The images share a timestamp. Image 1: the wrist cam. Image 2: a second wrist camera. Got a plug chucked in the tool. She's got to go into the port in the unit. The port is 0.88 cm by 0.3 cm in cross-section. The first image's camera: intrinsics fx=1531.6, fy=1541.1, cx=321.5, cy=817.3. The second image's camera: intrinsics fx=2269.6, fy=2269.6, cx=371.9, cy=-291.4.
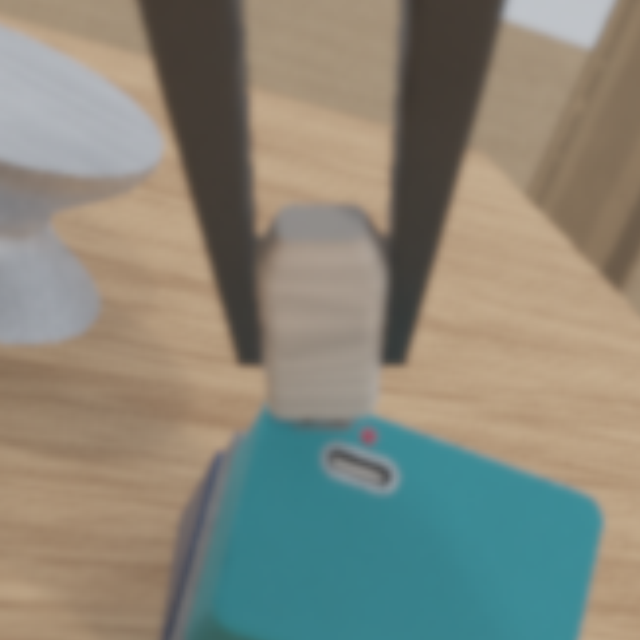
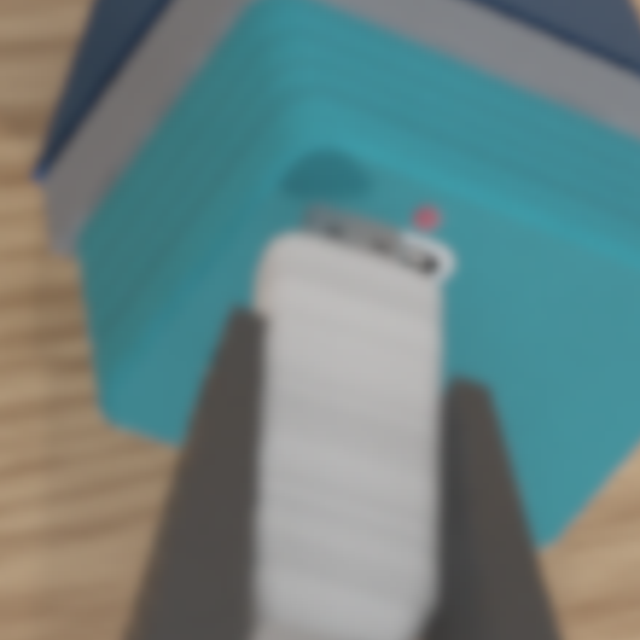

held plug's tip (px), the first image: [321, 422]
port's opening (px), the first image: [359, 468]
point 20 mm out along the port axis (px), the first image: [411, 405]
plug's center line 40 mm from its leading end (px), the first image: [321, 242]
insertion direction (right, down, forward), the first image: [-0.27, 0.14, 0.95]
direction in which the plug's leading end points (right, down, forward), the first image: [0.00, 0.19, 0.98]
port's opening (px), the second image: [394, 254]
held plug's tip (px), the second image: [353, 227]
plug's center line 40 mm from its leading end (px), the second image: [326, 617]
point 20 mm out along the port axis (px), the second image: [455, 448]
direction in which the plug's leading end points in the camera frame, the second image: [0.03, -0.38, 0.93]
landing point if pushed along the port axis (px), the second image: [346, 203]
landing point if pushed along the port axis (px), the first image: [316, 430]

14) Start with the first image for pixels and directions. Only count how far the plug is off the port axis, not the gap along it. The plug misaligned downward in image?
No

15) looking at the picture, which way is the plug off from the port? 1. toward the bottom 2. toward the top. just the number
2

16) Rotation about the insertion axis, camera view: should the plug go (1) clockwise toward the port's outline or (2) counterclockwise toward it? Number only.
1

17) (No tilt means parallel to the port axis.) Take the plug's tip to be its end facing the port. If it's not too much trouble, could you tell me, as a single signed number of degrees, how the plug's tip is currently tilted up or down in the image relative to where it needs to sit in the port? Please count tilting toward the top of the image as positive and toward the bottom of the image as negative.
-3°

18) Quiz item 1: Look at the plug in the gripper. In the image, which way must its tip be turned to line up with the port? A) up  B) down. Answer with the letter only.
A

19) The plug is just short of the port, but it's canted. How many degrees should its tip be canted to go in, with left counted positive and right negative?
+16°

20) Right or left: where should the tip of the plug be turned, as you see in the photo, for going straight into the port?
left

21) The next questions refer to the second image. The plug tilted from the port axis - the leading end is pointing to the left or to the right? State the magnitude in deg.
right, 12°

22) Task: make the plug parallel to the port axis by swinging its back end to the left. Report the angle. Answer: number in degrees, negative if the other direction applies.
-12
